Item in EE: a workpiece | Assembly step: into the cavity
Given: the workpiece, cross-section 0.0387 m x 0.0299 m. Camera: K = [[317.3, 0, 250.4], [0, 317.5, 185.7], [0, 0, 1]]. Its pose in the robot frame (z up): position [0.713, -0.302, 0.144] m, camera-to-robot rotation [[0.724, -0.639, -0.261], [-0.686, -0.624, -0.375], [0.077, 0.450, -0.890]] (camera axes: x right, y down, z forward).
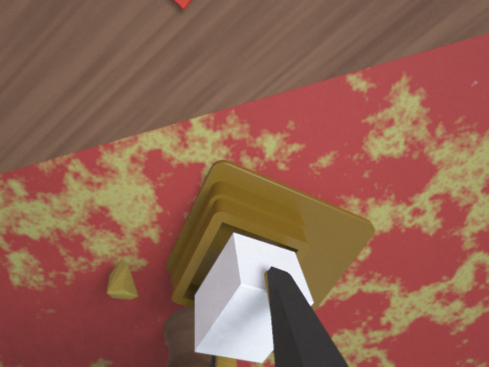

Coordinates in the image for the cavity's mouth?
(239, 274)
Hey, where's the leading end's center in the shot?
(243, 273)
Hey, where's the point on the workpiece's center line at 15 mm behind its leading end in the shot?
(248, 301)
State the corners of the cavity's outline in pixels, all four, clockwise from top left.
(222, 222), (298, 249), (252, 317), (182, 297)
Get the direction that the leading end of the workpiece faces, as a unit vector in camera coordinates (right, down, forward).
[-0.14, -0.52, 0.84]
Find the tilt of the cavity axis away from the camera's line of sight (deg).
42
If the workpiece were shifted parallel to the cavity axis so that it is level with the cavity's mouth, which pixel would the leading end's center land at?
(243, 264)
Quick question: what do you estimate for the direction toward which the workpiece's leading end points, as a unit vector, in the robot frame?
[0.01, 0.10, -0.99]
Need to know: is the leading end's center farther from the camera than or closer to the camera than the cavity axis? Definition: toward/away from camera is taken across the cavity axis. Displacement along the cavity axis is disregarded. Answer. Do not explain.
Closer
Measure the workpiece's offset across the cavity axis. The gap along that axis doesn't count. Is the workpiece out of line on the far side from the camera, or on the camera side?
On the camera side, 5.4 mm.
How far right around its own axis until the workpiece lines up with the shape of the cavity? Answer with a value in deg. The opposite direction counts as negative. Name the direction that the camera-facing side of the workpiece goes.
-1
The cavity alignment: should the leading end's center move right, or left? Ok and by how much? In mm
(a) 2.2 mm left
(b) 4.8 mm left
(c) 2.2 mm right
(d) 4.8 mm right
a
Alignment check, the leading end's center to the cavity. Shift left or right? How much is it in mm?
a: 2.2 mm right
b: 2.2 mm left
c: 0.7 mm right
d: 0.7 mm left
b
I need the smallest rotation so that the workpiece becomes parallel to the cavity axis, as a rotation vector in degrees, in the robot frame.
[-6, 0, 0]
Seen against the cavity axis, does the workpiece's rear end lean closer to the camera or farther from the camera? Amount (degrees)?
5° farther
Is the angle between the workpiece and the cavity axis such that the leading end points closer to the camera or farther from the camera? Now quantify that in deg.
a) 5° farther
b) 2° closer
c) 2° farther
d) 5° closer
d
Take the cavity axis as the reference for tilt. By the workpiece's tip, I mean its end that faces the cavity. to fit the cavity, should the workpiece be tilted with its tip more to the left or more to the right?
right
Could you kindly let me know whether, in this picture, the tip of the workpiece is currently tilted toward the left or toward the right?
The tip is tilted toward the left.
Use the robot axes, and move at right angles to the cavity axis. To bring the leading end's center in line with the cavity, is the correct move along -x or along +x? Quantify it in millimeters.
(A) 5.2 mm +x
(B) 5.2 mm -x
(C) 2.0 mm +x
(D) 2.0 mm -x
B
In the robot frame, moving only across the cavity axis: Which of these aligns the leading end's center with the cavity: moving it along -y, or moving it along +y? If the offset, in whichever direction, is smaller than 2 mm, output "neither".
-y
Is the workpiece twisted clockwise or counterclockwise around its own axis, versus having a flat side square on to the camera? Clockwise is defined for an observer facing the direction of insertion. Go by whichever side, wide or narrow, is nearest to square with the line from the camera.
Clockwise
